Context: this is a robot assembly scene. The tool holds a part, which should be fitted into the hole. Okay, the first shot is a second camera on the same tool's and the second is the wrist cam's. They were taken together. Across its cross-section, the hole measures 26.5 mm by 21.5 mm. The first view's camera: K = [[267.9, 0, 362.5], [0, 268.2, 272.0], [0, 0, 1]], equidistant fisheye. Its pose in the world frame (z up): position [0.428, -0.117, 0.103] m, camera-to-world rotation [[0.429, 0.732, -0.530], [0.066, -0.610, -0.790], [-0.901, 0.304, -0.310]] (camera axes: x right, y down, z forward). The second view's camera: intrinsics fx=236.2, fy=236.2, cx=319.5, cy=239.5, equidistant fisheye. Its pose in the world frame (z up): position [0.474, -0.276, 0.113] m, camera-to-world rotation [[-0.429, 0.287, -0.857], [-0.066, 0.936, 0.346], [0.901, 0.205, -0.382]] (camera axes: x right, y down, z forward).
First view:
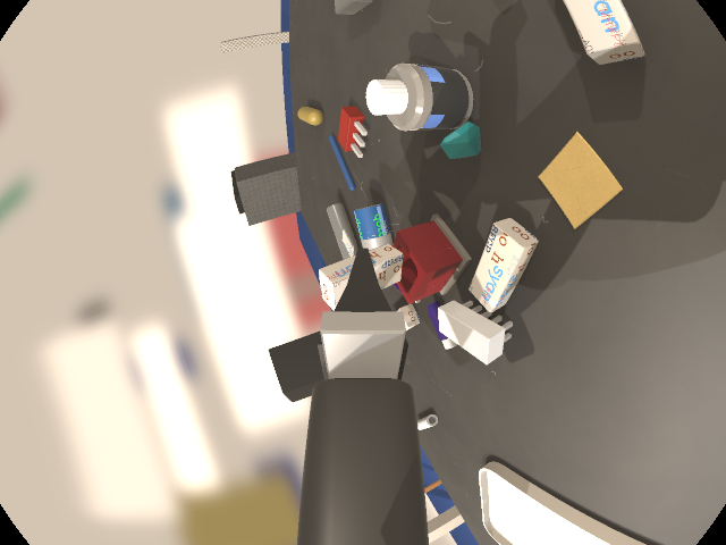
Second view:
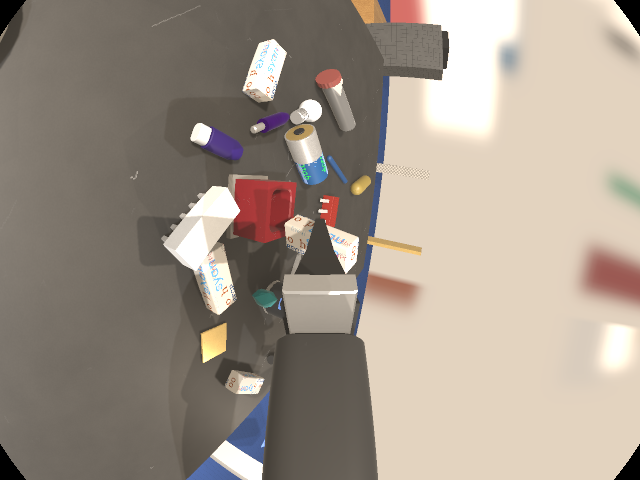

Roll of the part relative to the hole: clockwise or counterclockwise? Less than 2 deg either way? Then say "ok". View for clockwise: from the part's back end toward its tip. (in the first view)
counterclockwise
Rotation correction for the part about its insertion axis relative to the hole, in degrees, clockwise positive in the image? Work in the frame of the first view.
+21.5
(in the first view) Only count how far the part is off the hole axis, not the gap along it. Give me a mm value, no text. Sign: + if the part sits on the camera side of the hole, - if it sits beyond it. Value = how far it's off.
10
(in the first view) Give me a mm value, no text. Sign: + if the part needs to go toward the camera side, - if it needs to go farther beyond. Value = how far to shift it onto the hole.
-10
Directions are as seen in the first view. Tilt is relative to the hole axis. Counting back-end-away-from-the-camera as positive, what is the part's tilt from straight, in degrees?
-9.6 degrees
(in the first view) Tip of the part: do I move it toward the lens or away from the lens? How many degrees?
Toward the lens, 9.6°
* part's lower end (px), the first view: (394, 262)
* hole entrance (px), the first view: (403, 269)
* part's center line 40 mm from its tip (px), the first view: (331, 288)
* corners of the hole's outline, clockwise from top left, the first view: (399, 242), (418, 271), (406, 294), (391, 267)
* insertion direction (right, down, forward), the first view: [0.90, -0.30, 0.31]
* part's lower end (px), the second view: (292, 230)
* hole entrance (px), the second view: (281, 210)
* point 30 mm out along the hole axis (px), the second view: (324, 218)
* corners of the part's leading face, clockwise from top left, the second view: (283, 223), (298, 213), (300, 237), (286, 248)
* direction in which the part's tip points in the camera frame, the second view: [-0.82, -0.34, 0.46]
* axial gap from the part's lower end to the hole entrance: 9 mm
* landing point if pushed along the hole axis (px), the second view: (280, 228)
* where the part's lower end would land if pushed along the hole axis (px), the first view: (407, 257)
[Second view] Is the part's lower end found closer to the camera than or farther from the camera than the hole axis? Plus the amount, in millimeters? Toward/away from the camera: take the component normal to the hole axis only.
farther, 3 mm
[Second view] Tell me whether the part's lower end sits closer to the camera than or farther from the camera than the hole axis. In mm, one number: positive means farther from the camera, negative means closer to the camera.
3
